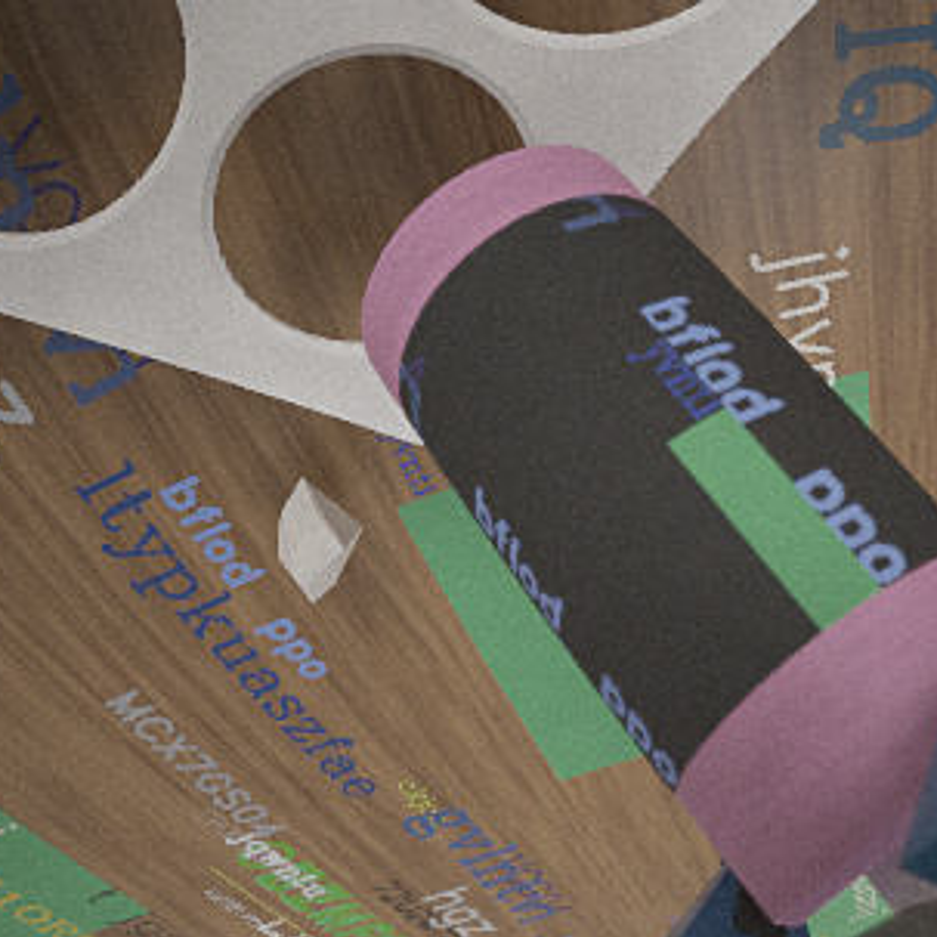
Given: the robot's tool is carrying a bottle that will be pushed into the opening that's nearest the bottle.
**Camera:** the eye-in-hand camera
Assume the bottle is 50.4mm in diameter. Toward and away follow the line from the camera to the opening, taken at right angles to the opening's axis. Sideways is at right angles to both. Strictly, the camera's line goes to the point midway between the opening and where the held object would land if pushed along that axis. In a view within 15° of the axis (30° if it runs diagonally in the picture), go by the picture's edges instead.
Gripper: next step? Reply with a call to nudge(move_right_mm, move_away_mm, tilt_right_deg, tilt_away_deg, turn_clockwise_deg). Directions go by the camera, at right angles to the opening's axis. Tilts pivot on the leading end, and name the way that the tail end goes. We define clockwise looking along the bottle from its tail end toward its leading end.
nudge(-22.4, -5.2, -27, -11, 0)
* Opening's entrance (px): x=370, y=211
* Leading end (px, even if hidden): x=498, y=271
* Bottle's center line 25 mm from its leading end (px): x=573, y=363
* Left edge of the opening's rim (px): x=211, y=219
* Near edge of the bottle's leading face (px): x=528, y=151
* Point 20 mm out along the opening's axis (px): x=359, y=264
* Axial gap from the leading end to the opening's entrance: 12.8 mm
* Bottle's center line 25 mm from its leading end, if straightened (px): x=502, y=350
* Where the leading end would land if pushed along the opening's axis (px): x=496, y=237
